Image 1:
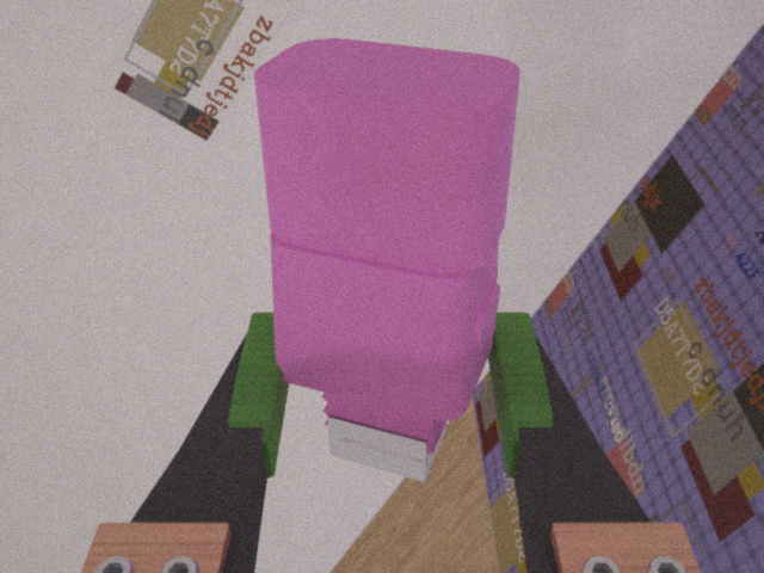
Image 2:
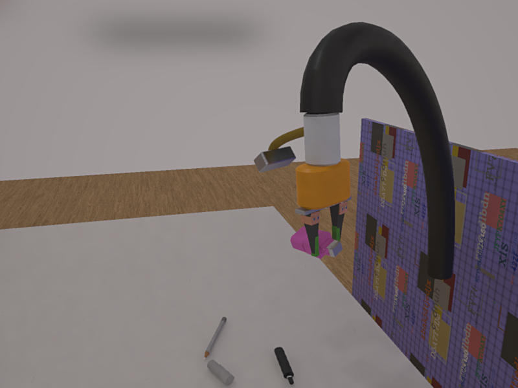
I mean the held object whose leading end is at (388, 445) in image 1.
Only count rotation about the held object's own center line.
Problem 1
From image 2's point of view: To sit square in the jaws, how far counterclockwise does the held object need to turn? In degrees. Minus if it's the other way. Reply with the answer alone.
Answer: -20
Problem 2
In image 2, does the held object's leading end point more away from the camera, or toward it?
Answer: Toward
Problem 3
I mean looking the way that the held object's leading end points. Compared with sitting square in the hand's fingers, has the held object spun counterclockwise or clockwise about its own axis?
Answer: Clockwise
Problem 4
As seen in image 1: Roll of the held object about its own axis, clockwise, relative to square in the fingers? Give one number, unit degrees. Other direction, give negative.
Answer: 20
